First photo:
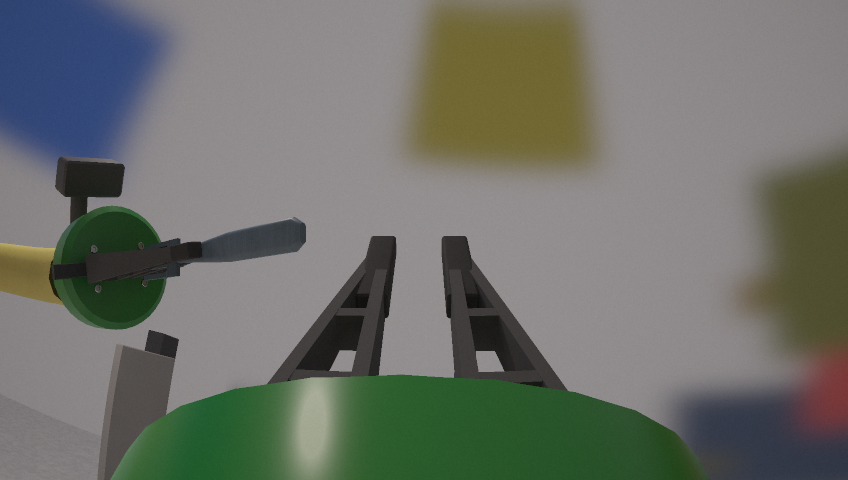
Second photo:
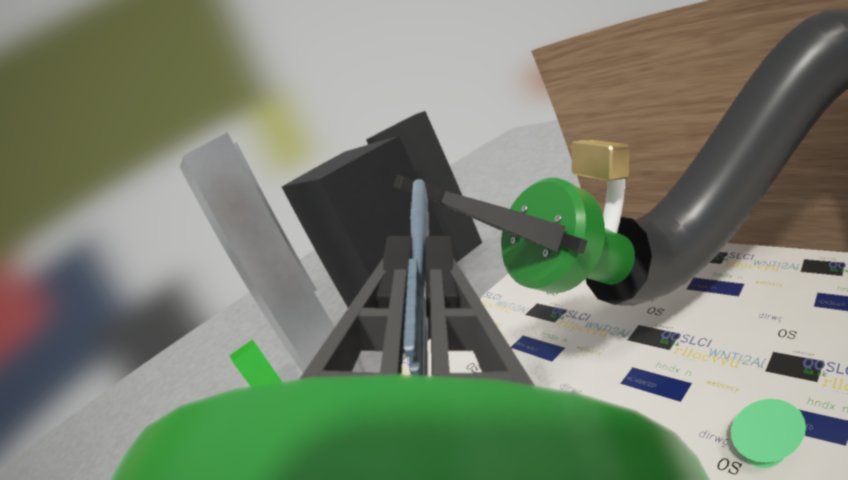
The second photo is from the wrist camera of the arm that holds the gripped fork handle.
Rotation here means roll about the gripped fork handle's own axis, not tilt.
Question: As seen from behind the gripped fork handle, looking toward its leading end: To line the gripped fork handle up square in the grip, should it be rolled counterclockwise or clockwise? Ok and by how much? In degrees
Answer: Clockwise, 9 degrees
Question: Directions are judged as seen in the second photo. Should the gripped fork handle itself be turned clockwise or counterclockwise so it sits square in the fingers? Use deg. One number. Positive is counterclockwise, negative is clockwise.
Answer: -9
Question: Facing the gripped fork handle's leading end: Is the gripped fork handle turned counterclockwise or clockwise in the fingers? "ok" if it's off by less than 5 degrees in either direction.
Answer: Clockwise
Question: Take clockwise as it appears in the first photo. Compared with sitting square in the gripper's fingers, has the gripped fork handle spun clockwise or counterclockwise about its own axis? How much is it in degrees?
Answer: Clockwise, 9 degrees
